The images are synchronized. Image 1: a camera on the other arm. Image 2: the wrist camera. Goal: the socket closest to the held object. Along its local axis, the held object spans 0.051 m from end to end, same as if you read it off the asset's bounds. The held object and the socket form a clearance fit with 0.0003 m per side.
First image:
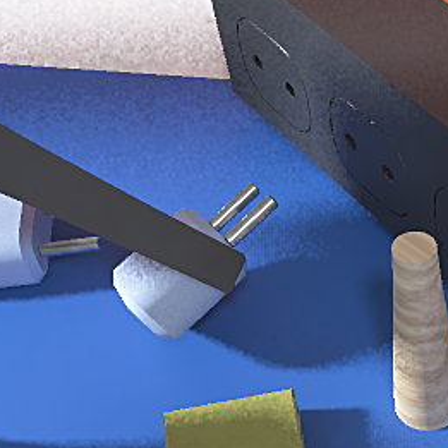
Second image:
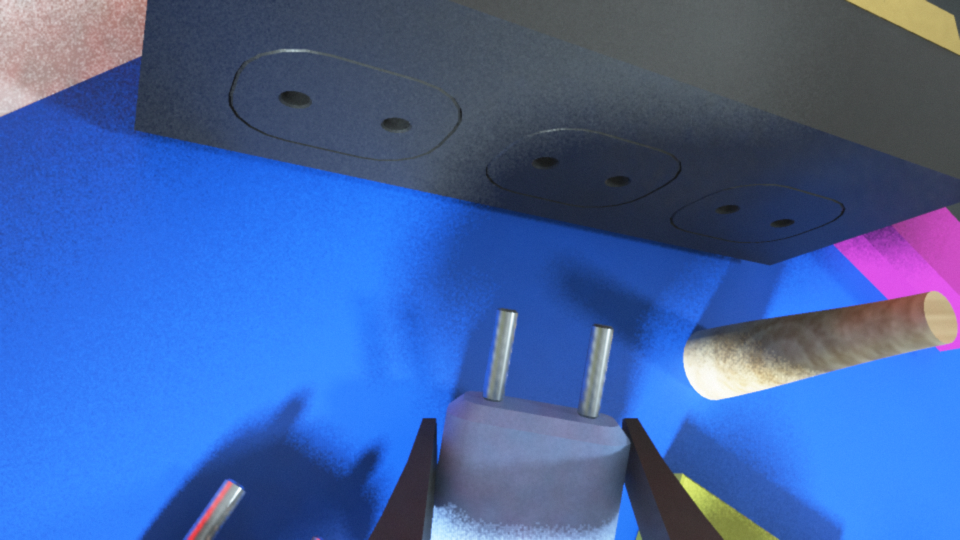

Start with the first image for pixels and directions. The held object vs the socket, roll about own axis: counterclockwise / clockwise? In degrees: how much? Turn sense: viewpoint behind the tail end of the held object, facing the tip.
counterclockwise, 28°
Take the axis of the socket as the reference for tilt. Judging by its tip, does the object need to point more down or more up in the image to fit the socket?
down
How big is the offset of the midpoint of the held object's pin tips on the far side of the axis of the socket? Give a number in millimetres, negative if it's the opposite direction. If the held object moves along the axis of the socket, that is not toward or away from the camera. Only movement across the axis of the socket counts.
5.9
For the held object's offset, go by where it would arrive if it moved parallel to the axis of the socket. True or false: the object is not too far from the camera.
False
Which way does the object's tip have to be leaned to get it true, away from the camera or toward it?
Away
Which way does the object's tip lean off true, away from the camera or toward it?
Toward
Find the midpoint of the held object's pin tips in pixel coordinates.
(265, 193)
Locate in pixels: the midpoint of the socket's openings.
(369, 157)
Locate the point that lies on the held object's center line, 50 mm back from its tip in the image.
(140, 308)
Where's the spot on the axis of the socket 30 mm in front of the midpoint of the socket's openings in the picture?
(287, 201)
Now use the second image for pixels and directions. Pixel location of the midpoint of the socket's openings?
(582, 172)
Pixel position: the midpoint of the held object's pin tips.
(555, 316)
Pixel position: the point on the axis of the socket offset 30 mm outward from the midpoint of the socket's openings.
(588, 307)
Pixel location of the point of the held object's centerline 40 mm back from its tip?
(521, 516)
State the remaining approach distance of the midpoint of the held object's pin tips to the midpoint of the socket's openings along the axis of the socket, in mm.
32.7 mm
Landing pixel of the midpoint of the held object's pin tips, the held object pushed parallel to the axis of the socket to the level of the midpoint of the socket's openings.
(551, 166)
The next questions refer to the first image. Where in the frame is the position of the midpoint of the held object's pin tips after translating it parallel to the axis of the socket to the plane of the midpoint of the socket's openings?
(354, 146)
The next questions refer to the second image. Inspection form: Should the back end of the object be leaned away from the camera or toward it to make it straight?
The back end should be leaned 17° toward the camera.
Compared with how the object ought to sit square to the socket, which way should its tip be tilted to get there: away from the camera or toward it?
Away from the camera
